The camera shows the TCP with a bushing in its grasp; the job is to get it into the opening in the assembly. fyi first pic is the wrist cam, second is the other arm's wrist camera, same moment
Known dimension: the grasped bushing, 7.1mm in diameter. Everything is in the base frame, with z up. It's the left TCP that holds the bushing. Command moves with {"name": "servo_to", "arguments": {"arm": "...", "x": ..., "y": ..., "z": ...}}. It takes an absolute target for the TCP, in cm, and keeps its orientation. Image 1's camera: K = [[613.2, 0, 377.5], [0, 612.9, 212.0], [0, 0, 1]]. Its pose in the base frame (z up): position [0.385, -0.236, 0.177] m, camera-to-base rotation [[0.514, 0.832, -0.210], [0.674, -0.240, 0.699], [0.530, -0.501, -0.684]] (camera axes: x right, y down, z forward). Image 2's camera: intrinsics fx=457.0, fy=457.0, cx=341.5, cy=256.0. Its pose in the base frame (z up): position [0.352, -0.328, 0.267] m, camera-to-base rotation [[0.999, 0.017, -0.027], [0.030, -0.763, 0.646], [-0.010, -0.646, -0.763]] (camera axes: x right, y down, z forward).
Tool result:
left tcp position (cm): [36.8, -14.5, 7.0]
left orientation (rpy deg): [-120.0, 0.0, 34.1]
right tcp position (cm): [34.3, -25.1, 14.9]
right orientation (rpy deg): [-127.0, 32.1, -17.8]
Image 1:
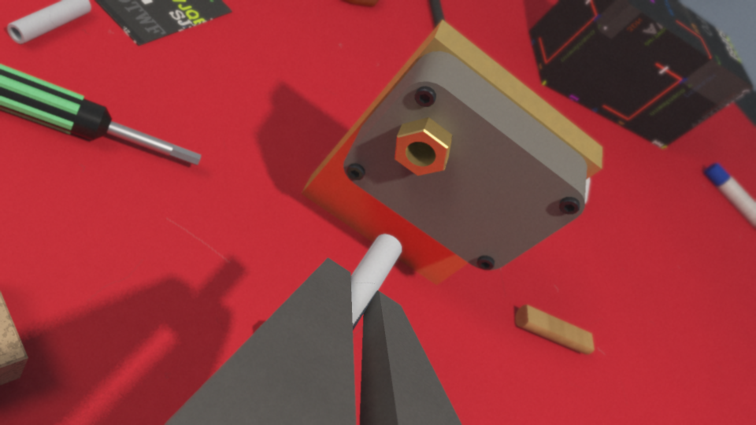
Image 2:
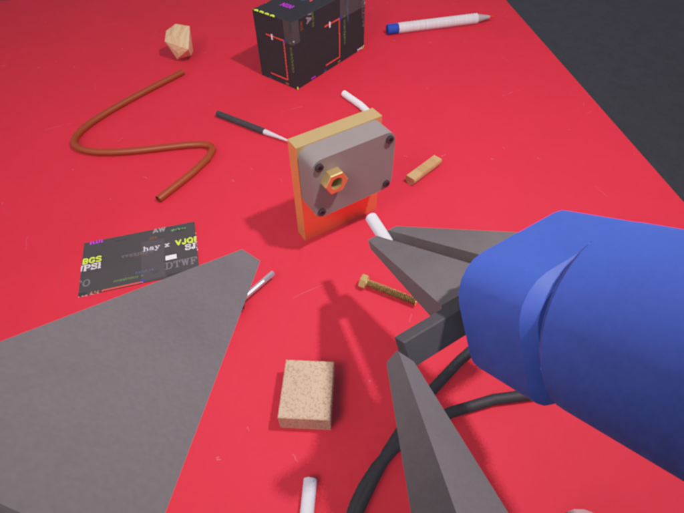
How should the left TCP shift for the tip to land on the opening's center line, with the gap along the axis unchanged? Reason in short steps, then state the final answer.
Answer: Now at [36.8, -14.5, 7.0]
Move by [0.0, 0.0, -0.1]
x: 36.8 + 0.0 = 36.8
y: -14.5 + 0.0 = -14.5
z: 7.0 - 0.1 = 6.9
So: {"name": "servo_to", "arguments": {"arm": "left", "x": 36.8, "y": -14.5, "z": 6.9}}
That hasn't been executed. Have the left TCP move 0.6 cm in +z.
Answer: {"name": "servo_to", "arguments": {"arm": "left", "x": 36.8, "y": -14.5, "z": 7.6}}
